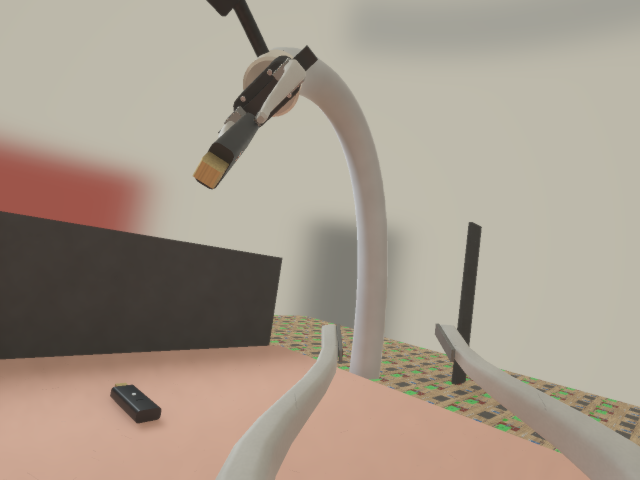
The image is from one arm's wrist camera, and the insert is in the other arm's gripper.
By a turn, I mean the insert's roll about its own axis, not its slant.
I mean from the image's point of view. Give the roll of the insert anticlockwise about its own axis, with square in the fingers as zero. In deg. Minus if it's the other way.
14
